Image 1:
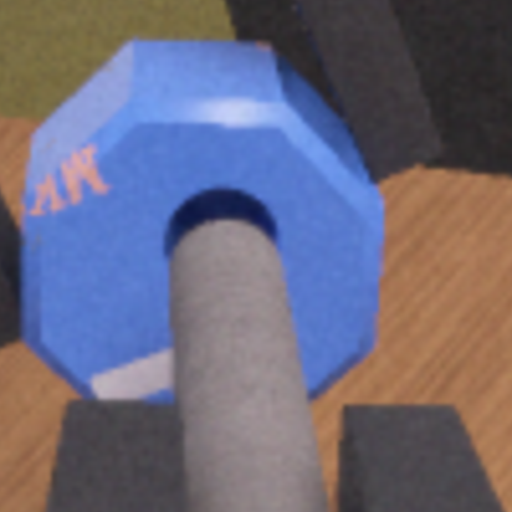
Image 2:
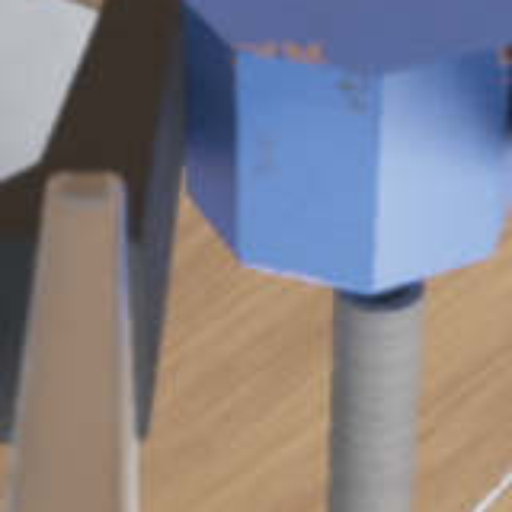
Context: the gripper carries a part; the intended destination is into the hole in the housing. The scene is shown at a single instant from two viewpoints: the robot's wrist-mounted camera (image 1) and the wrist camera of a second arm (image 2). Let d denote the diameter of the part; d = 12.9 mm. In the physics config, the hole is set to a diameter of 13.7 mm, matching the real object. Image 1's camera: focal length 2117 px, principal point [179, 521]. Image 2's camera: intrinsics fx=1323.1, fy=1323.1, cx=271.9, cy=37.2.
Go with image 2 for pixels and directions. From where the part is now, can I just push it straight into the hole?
Yes. It's lined up and straight, so guide it straight in.
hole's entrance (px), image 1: [221, 244]
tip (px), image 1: [225, 275]
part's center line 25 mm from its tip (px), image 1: [234, 355]
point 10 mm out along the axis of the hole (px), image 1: [225, 271]
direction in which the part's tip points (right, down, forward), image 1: [-0.02, -0.43, 0.90]
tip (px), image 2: [378, 283]
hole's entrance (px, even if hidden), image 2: [382, 215]
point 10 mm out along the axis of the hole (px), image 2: [379, 275]
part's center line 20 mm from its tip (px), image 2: [373, 393]
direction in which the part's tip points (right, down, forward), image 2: [0.00, -0.89, -0.45]
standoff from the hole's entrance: 0.0115 m
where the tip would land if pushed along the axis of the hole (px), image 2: [382, 215]
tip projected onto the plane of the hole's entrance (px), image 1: [221, 244]
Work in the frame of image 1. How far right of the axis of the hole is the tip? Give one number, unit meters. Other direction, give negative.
0.0000
